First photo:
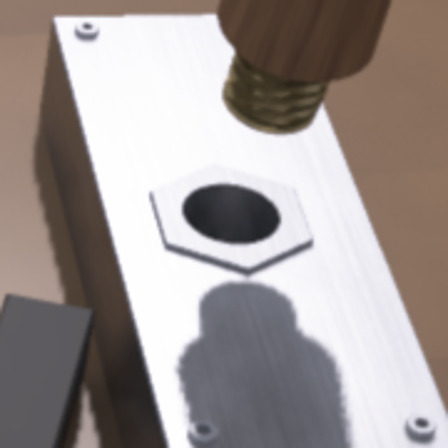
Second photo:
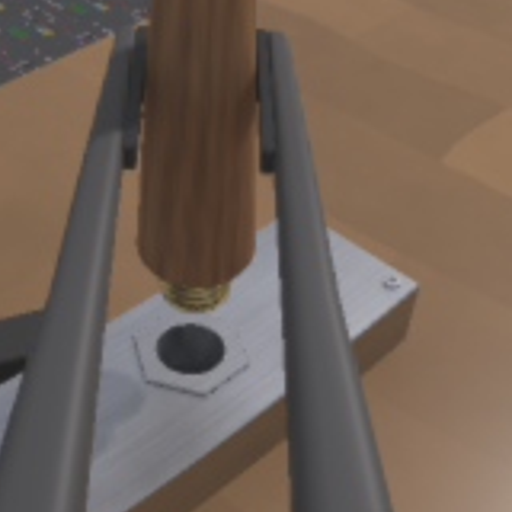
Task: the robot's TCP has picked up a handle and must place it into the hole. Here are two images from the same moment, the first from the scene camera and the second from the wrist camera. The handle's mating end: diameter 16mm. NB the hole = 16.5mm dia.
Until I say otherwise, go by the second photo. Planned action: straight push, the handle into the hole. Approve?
No. Tilt the handle's tail end 7° away from the viewer, pivoting on its leading end. Move the handle 2.0 mm away from the viewer. Then push it straight in.
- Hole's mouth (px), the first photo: [231, 213]
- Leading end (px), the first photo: [268, 104]
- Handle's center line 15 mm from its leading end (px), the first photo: [296, 27]
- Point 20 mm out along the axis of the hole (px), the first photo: [254, 112]
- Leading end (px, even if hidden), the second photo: [194, 287]
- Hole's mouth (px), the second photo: [190, 348]
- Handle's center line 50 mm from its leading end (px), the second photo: [199, 112]
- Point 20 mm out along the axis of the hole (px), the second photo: [193, 288]
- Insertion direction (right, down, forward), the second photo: [-0.04, 0.87, 0.50]
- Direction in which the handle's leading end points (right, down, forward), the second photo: [-0.02, 0.80, 0.60]
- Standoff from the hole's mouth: 22.5 mm
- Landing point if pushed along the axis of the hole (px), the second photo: [191, 354]
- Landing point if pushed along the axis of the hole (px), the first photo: [241, 218]
